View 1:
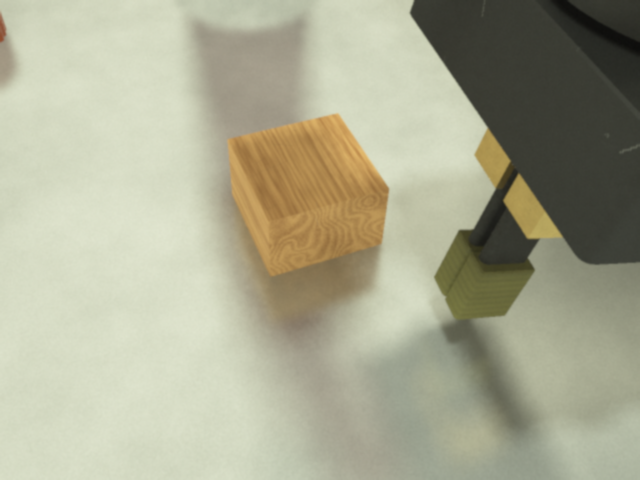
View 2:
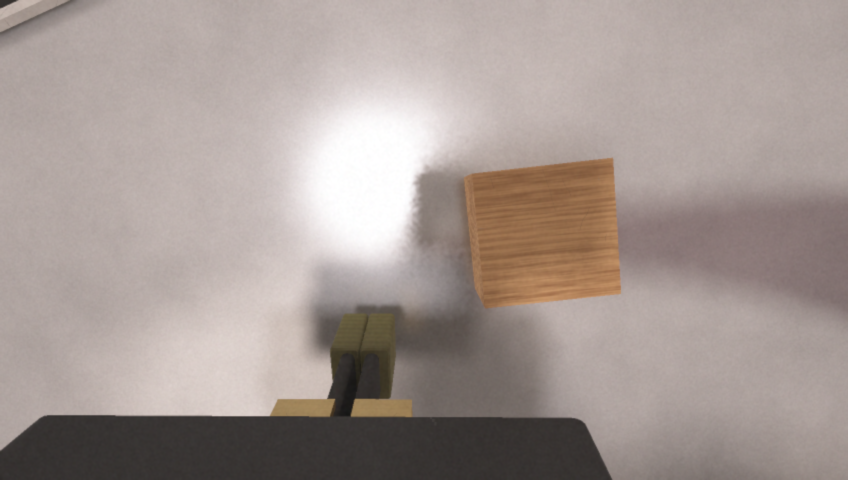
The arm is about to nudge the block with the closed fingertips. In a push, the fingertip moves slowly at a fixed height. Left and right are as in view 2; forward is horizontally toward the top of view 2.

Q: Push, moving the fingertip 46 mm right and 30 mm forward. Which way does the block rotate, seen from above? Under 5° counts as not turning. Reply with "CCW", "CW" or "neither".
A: neither

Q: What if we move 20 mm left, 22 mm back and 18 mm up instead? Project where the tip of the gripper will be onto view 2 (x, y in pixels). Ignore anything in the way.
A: (301, 420)

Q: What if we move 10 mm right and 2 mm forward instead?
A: (396, 332)

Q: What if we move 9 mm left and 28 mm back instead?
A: (346, 410)
